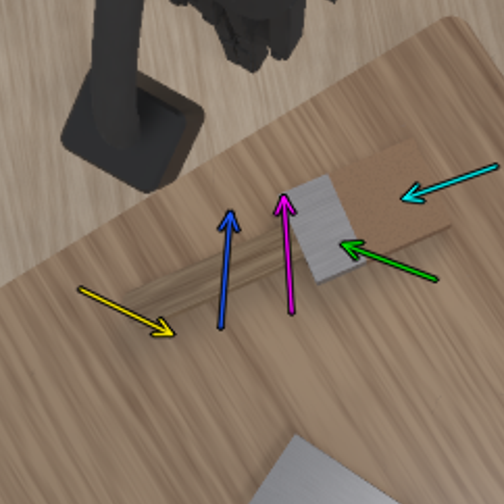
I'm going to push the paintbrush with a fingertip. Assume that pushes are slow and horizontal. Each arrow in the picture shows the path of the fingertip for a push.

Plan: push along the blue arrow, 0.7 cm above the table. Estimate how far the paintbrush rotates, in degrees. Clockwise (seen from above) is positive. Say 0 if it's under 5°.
30
